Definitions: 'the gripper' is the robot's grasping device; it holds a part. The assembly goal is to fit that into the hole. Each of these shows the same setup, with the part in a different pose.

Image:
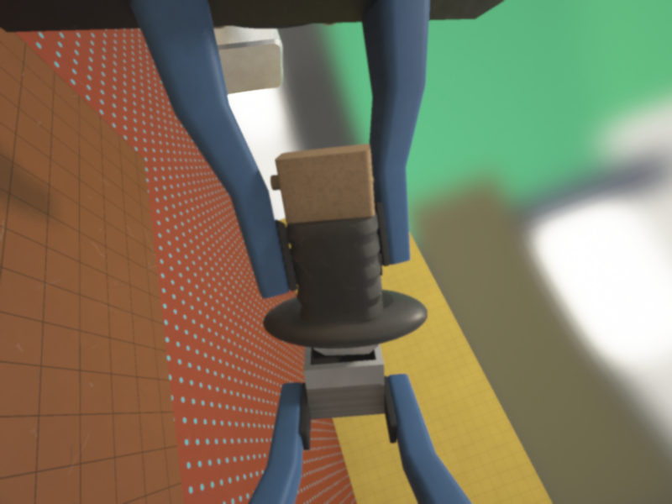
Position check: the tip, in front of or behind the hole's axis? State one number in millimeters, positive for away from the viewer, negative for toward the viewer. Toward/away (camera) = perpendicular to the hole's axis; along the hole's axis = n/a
-1
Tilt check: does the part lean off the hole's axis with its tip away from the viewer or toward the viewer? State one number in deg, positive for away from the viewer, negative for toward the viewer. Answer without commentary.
-2
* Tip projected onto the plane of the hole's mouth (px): (347, 352)
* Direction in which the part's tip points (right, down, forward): [0.11, 0.90, 0.43]
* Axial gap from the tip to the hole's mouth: 2 mm

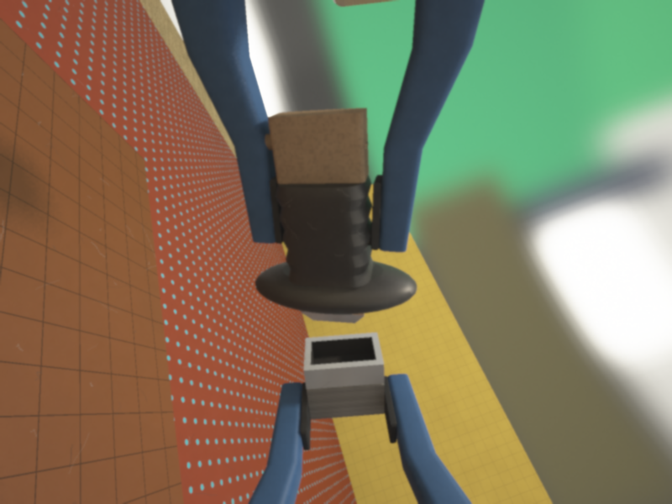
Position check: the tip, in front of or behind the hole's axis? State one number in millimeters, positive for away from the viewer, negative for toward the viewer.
+5
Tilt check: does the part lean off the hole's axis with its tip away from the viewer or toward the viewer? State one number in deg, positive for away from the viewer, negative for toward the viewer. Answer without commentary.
+1
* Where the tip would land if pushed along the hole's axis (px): (338, 341)
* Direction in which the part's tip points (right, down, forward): [0.07, 0.88, 0.47]
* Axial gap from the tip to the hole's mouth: 11 mm

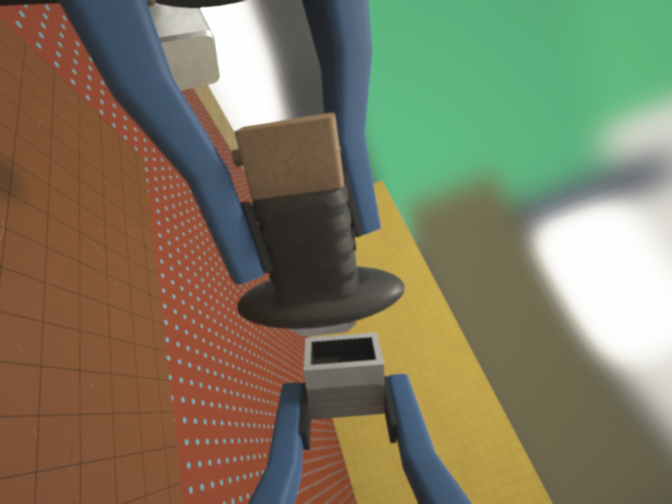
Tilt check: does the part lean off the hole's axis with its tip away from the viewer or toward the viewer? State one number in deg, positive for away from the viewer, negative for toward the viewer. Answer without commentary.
0
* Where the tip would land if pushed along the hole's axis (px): (328, 351)
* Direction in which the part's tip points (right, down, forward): [0.14, 0.88, 0.45]
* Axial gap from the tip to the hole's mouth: 10 mm

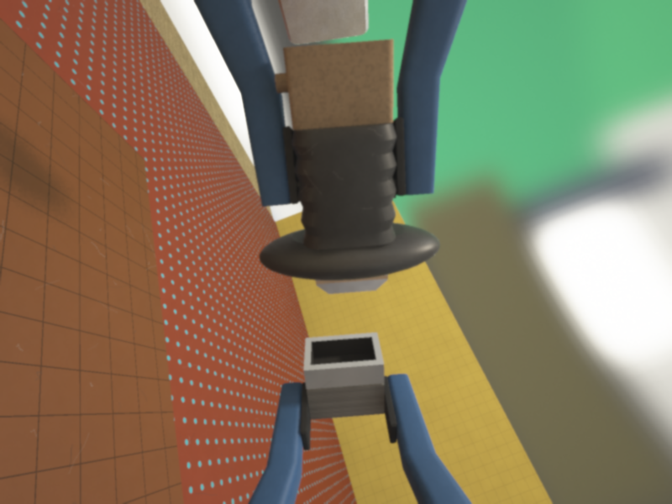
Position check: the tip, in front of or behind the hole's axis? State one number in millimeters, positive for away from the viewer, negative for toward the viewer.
0
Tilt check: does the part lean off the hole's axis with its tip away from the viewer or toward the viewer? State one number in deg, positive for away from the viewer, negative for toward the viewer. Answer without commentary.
0
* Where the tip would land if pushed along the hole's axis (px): (354, 348)
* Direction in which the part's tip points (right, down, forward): [0.07, 0.89, 0.45]
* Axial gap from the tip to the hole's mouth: 25 mm

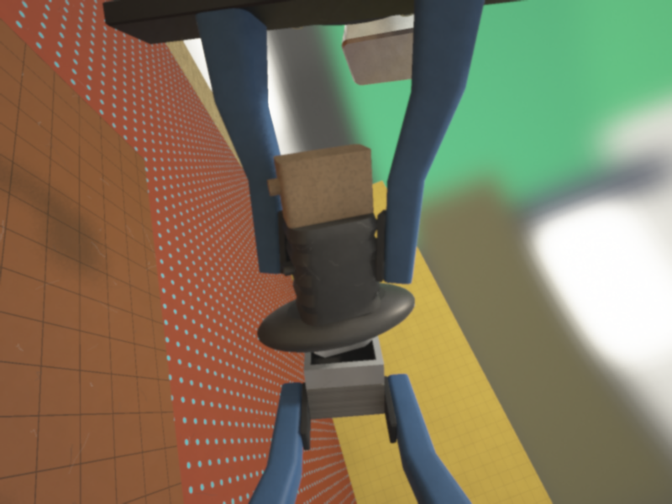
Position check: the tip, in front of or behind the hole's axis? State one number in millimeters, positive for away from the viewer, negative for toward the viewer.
0
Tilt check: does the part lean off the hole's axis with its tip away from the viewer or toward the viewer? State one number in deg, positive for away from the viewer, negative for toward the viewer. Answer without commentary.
0
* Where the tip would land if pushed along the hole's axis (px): (342, 349)
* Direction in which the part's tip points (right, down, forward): [0.09, 0.89, 0.45]
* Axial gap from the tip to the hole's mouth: 2 mm

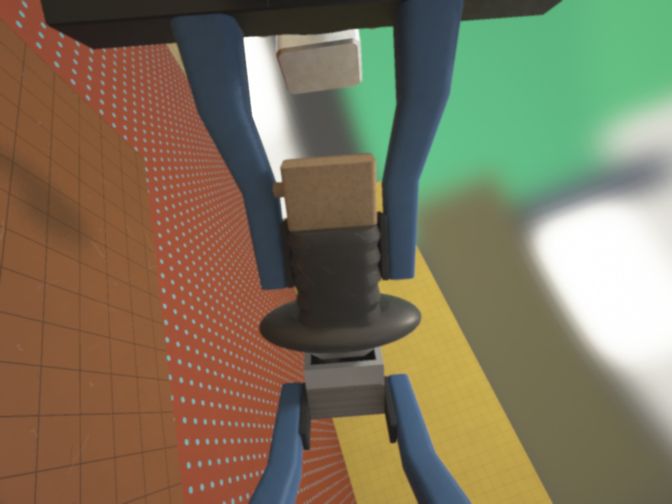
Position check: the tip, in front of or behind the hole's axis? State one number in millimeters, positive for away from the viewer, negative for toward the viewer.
0
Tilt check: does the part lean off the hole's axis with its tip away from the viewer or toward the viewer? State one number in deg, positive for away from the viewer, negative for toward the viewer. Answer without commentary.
0
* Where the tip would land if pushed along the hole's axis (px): (342, 350)
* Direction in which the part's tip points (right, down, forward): [0.07, 0.89, 0.45]
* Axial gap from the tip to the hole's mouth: 0 mm

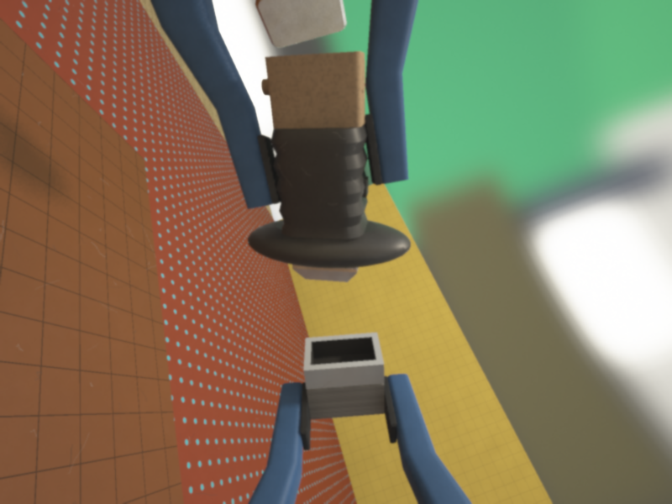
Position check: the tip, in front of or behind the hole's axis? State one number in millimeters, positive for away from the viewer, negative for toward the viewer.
+10
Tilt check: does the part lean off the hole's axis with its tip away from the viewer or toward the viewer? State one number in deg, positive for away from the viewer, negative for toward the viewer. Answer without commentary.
0
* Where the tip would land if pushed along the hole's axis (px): (333, 332)
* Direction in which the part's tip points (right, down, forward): [0.04, 0.89, 0.45]
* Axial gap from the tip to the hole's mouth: 24 mm
